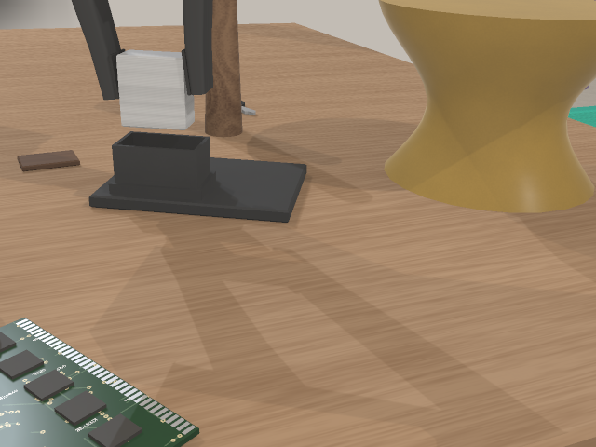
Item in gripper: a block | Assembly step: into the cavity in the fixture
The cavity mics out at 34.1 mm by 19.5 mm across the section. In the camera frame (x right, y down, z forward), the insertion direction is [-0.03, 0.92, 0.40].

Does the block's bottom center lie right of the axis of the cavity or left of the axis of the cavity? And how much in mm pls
1.1 mm left
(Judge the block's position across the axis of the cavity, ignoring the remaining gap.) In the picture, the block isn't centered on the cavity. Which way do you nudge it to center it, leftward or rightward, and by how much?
Rightward, 1.1 mm
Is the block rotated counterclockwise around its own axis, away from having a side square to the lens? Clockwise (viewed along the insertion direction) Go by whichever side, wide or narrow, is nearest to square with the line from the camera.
no
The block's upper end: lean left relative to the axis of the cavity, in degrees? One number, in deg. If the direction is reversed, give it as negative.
0
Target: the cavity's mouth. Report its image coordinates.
x=162, y=140
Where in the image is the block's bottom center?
x=158, y=124
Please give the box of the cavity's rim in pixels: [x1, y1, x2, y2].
[116, 132, 205, 150]
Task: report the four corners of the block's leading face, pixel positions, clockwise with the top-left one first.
x=123, y=126, x=133, y=119, x=192, y=122, x=185, y=130
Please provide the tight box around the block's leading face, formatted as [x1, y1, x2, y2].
[123, 119, 192, 130]
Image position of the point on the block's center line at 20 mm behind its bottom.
x=156, y=78
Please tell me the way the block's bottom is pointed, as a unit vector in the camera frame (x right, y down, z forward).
[-0.03, 0.92, 0.40]
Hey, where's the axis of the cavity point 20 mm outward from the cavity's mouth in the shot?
x=159, y=95
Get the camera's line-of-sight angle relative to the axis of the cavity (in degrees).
73
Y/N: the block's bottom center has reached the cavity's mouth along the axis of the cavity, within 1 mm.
no
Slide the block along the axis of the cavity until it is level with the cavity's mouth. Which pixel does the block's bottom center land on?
x=159, y=140
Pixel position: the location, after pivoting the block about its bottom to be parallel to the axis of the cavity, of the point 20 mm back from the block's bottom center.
x=156, y=78
